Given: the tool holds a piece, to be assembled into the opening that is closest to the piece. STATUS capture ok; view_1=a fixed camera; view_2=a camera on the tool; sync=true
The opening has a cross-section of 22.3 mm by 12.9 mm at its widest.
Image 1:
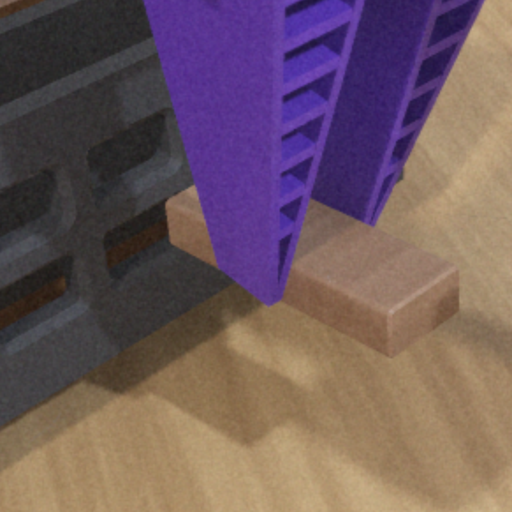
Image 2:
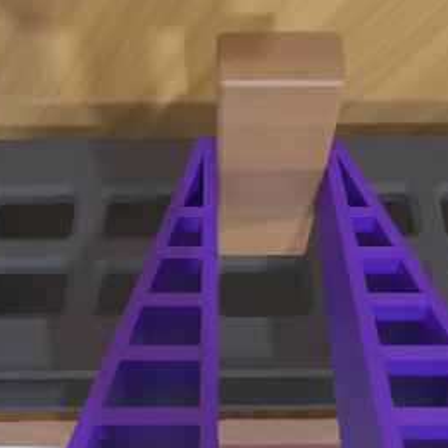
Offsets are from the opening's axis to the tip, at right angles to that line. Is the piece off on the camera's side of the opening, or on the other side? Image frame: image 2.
the other side
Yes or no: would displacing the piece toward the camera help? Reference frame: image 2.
Yes
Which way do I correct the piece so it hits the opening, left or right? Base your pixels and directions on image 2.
right
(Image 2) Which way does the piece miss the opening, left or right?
left
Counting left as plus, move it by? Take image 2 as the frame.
-2 mm
